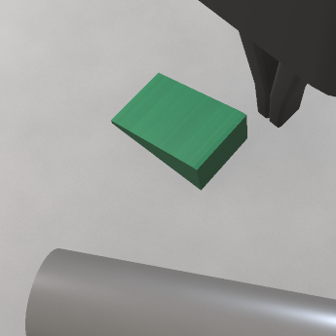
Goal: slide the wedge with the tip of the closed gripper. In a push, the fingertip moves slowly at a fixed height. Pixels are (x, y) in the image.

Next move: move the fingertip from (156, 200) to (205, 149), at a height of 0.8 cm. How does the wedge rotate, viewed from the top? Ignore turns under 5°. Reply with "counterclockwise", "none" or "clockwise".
counterclockwise
